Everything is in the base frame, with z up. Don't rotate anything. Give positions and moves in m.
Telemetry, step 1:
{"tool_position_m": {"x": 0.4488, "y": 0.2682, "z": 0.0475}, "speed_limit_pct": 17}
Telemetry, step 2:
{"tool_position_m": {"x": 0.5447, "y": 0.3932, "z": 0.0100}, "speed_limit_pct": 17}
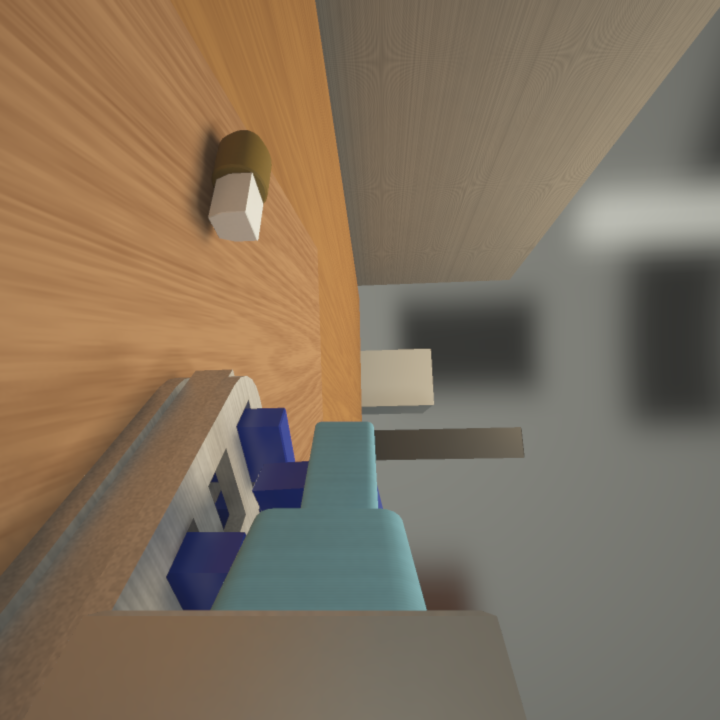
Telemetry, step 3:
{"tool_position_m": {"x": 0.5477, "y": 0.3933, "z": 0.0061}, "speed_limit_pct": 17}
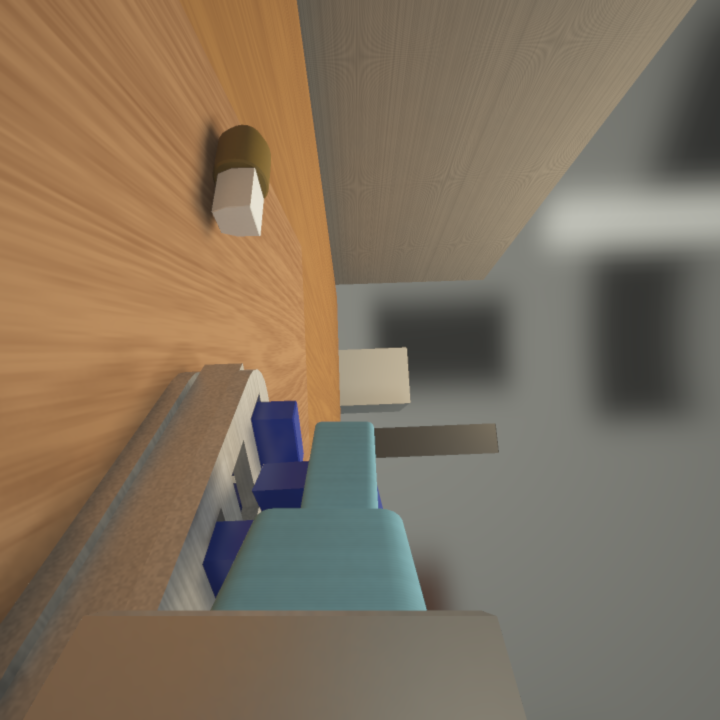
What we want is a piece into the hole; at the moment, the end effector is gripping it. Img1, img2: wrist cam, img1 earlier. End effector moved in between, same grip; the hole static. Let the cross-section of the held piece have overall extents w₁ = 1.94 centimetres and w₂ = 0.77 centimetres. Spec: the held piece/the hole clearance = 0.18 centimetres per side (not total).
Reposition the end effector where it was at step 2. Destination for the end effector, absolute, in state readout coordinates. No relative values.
{"x": 0.5447, "y": 0.3932, "z": 0.0100}
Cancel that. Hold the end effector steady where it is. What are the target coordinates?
{"x": 0.5477, "y": 0.3933, "z": 0.0061}
